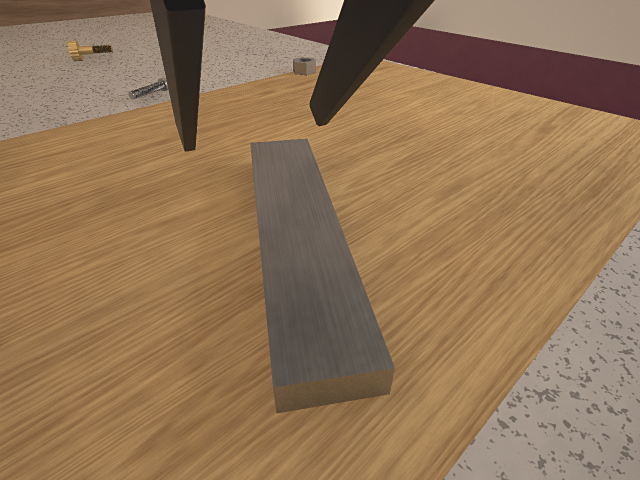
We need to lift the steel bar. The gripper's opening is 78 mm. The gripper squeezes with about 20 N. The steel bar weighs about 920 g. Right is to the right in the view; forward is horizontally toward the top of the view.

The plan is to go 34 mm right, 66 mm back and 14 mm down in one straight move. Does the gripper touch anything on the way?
No
